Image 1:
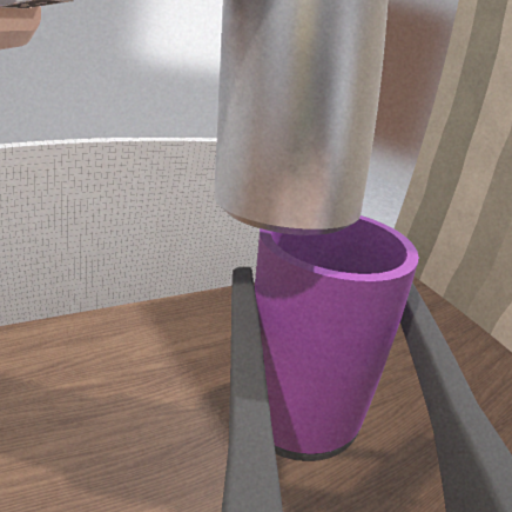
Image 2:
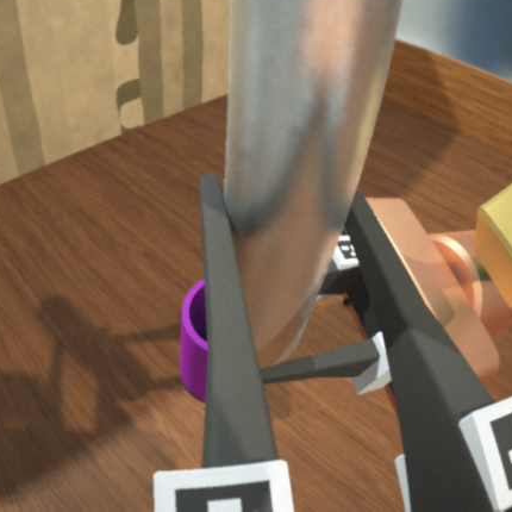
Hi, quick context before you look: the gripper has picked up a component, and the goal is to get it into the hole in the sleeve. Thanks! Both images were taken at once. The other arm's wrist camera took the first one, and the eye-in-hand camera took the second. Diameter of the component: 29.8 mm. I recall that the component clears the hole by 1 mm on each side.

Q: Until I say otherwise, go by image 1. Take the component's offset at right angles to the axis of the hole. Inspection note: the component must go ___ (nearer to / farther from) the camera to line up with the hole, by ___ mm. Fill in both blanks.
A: Farther from, 8.3 mm
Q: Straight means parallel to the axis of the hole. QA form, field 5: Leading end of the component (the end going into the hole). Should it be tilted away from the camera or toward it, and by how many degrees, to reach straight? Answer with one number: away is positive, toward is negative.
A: 2°
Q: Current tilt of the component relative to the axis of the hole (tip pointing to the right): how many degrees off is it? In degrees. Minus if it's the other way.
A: 0
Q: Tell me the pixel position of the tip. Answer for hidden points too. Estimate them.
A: (286,209)
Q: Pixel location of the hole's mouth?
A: (339,238)
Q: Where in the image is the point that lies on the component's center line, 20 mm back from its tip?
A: (297,111)
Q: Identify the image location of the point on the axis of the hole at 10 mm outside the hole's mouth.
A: (346,197)
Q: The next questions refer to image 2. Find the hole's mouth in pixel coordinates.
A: (231,312)
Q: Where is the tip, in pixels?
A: (256,331)
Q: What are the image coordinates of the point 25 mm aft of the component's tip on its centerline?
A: (266,291)
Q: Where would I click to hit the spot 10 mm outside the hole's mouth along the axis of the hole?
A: (233,298)
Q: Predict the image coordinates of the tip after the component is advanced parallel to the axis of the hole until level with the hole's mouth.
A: (253,341)
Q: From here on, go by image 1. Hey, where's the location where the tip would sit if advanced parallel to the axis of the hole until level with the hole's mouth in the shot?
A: (282,245)
